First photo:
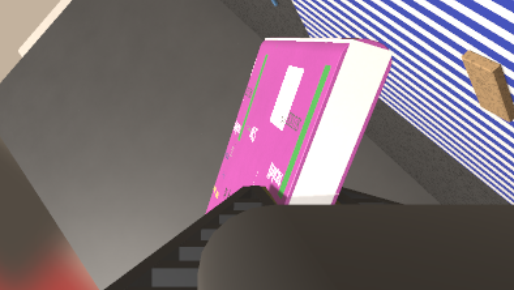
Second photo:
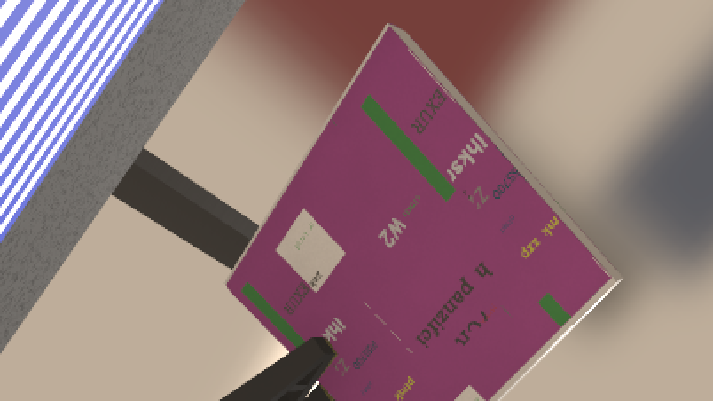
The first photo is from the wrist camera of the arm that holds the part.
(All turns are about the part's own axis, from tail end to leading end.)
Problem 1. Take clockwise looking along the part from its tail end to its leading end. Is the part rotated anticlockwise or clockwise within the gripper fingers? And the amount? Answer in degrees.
16° clockwise
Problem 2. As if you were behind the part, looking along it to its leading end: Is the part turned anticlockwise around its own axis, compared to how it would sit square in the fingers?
no
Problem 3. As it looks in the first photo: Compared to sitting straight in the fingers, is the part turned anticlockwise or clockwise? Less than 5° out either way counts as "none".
clockwise
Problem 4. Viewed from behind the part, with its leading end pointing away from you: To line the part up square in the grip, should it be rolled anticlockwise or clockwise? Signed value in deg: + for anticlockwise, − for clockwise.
16
